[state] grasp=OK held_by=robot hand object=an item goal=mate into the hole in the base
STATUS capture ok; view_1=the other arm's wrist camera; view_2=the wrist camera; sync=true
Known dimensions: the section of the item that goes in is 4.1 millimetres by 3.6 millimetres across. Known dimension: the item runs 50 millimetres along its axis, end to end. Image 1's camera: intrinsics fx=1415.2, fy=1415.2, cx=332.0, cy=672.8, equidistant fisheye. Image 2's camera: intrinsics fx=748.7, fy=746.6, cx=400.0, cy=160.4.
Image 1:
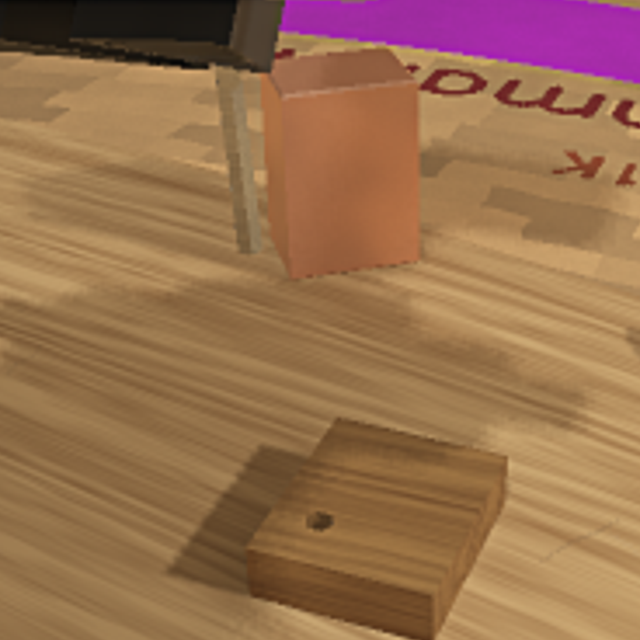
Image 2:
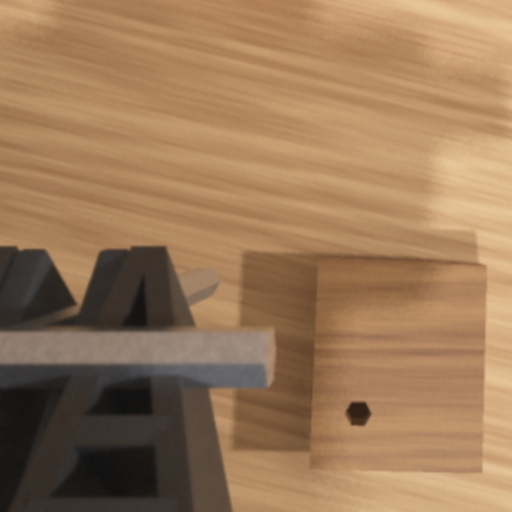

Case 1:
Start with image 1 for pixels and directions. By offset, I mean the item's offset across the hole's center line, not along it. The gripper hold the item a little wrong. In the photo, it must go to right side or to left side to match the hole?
Right side
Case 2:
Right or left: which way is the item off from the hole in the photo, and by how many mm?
Left, 7.8 mm
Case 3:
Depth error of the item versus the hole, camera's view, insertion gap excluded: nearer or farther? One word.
farther
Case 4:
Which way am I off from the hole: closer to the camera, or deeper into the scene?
Deeper into the scene.
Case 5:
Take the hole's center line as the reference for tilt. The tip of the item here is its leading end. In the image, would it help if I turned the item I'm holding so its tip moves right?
No
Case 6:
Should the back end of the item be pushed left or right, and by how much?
Right, 3°
